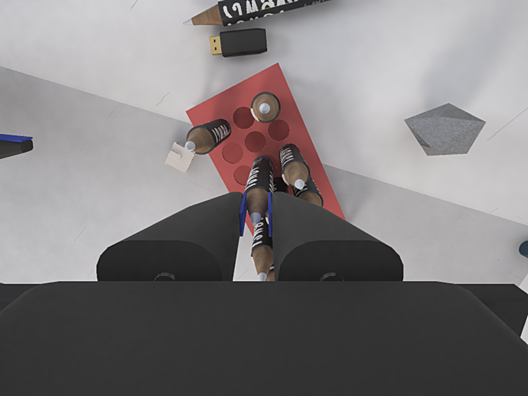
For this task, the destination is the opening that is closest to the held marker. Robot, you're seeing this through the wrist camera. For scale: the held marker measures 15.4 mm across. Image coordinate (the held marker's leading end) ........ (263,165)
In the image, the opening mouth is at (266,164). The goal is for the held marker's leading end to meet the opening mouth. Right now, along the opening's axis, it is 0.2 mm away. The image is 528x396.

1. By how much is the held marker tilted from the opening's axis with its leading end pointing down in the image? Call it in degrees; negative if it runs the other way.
0
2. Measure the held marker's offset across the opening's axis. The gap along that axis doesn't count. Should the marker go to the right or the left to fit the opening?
It should go to the right.
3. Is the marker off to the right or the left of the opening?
It's off to the left.
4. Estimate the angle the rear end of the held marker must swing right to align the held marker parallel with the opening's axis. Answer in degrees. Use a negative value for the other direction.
0
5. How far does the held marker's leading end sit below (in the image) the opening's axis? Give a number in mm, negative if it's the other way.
0.4
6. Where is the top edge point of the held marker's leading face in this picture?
(262,156)
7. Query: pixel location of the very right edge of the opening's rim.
(276,164)
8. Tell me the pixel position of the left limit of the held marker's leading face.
(254,165)
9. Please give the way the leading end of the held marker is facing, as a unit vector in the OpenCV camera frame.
[0.03, -0.31, 0.95]
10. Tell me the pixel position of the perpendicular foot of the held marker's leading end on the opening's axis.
(266,164)
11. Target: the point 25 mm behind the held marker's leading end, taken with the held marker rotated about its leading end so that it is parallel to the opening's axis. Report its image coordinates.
(261,172)
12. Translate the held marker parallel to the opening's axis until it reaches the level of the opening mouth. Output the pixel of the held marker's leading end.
(263,165)
